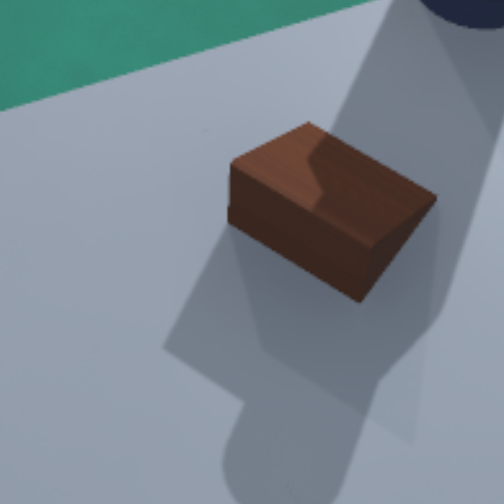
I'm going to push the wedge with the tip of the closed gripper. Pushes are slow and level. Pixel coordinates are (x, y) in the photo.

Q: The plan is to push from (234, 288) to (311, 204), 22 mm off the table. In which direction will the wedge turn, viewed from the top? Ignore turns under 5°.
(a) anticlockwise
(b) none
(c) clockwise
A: b
